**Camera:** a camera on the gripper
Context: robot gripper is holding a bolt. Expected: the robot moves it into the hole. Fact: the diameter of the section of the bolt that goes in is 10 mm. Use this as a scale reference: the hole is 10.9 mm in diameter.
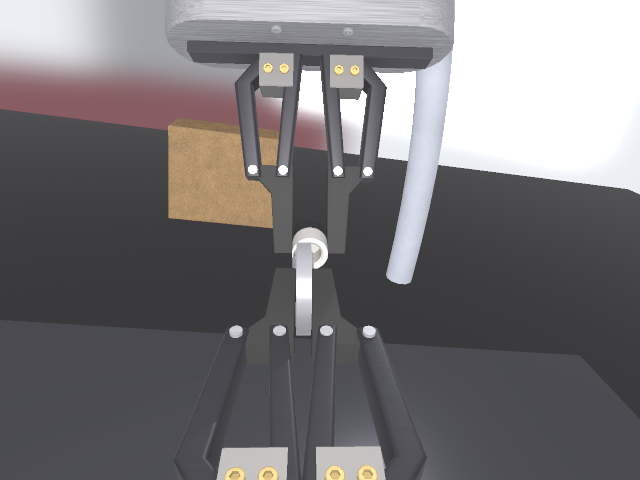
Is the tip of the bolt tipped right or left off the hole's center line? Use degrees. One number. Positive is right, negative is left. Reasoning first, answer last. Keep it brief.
Tip at [303, 255]
30 mm back along its center line: [303, 289]
If it were straight, that would be at [302, 289]
The difference has a component of 0.8 px right
At about 2.42 px/mm, that's 0.8 / 2.42 = 0.3 mm
Its tail end leans asin(0.3 / 30) = 1° that way, so its tip points left
=> -1

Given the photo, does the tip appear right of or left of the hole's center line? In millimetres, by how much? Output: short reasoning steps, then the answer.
Tip at [303, 255], hole at [310, 254]
Gap along the axis ≈ 1.3 mm
Pushed straight in, it lands at [303, 254]
Its miss has a component of 6.9 px left
Scale that way ≈ 2.08 px/mm
Offset = 6.9 / 2.08 = 3.3 mm
=> 3.3 mm left
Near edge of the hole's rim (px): [310, 244]
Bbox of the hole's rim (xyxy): [298, 244, 321, 264]
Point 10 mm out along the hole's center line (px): [310, 265]
